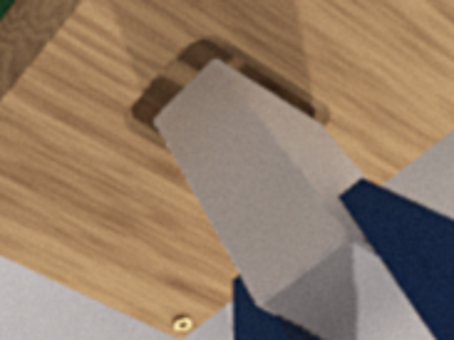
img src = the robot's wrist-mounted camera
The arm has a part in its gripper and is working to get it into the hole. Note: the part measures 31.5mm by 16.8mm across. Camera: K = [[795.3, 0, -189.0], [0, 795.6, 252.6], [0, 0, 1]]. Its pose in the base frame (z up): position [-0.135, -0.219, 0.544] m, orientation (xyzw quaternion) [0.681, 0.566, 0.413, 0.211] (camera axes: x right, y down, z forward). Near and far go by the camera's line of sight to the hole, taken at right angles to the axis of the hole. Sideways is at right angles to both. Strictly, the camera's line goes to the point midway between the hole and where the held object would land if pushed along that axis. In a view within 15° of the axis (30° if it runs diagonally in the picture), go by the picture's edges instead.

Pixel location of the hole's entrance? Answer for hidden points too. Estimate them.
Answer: (226, 117)

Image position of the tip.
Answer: (236, 122)

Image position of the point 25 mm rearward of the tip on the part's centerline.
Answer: (287, 194)

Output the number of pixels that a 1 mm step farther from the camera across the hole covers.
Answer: 3.7

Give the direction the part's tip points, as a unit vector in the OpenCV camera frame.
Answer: [0.02, -0.66, 0.75]

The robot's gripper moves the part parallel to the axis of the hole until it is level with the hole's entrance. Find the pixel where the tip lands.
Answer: (234, 118)

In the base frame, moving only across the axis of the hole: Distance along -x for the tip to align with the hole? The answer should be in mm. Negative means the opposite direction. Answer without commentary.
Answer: +0.4

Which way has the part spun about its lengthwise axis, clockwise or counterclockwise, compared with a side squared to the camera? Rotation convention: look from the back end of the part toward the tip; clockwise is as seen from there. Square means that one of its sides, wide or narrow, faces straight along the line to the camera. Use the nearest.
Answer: counterclockwise

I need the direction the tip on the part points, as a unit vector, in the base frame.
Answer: [0.21, 0.33, -0.92]

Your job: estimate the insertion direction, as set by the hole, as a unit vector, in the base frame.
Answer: [0.21, 0.33, -0.92]

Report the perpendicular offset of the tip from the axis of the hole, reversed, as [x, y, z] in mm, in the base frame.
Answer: [-0.4, -1.6, -0.7]

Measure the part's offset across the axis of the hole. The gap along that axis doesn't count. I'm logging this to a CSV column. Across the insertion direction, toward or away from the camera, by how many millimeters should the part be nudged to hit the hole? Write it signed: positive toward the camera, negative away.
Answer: 1.5

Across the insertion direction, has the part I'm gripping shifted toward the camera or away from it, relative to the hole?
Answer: It has shifted away from the camera.

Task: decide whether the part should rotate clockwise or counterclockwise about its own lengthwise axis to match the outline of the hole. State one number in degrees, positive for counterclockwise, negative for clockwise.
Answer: 0

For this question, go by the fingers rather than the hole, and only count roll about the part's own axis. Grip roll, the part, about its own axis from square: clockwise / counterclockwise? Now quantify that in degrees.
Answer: 0°

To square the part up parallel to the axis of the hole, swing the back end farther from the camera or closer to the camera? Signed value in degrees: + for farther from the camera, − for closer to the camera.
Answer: 0

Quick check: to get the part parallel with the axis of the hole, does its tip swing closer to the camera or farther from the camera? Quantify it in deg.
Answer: 0°

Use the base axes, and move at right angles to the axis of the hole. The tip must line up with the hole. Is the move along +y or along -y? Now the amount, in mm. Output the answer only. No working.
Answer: 1.6 mm -y
